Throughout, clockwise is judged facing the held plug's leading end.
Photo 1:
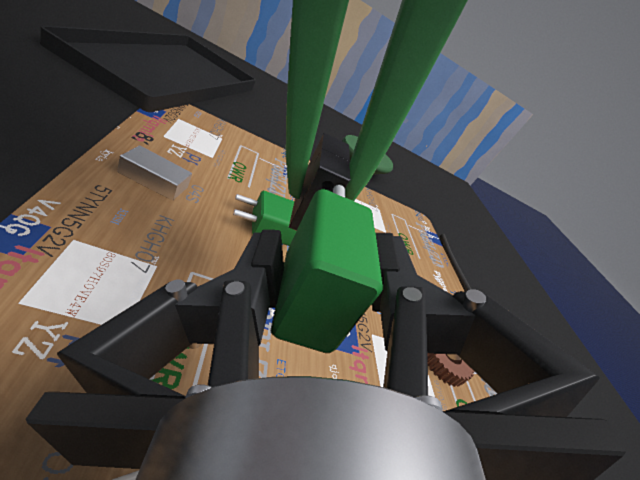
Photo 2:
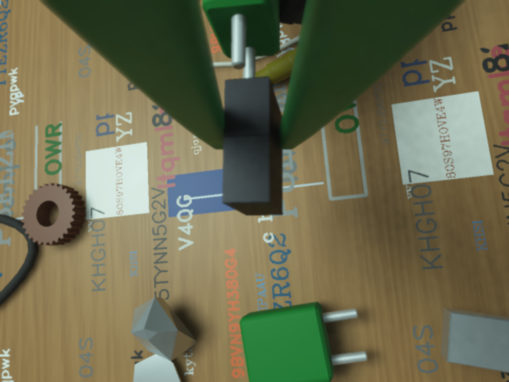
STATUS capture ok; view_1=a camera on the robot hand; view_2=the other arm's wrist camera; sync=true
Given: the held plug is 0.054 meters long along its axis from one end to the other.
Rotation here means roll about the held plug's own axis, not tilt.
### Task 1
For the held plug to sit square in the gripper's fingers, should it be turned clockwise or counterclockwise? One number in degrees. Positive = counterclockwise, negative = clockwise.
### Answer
-24

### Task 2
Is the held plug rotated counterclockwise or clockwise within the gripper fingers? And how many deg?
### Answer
counterclockwise, 24°
